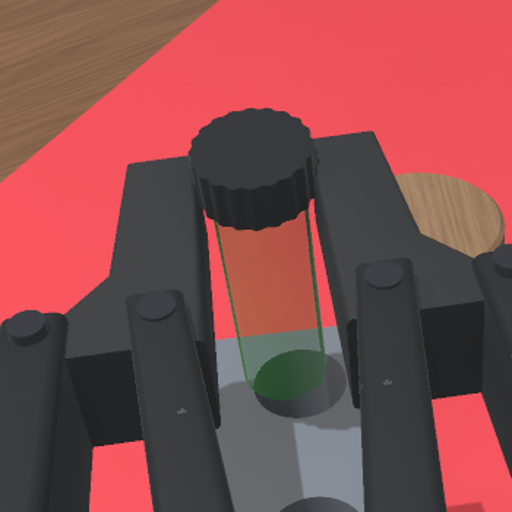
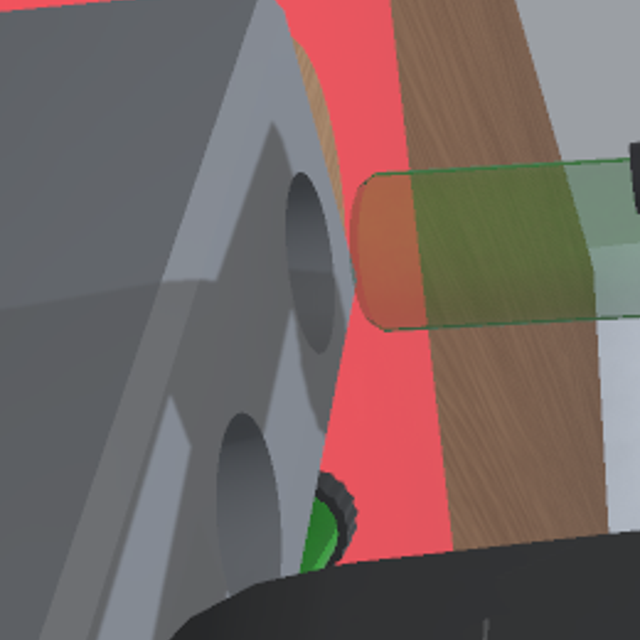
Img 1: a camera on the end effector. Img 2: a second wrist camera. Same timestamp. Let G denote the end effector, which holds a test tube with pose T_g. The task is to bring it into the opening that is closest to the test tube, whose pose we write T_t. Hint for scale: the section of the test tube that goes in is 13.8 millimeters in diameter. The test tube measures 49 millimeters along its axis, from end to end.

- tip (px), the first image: [285, 370]
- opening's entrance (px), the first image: [299, 382]
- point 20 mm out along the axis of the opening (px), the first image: [289, 296]
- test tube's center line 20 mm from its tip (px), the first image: [272, 289]
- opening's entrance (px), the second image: [311, 262]
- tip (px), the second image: [372, 252]
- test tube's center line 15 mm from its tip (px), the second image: [544, 242]
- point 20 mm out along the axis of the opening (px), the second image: [539, 238]
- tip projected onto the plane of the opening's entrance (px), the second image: [301, 260]
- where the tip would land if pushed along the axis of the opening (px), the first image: [288, 394]

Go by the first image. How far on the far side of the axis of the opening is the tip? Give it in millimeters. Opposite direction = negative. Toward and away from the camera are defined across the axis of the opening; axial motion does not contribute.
-2.4

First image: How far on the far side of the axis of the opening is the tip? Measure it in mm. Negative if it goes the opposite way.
-2.4

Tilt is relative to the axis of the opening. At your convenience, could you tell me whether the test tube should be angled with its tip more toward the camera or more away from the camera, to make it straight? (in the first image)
Toward

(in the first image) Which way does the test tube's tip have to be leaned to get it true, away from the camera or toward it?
Toward

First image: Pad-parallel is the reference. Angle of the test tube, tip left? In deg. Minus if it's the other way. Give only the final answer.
-1

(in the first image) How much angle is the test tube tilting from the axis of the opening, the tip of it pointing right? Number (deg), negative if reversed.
1
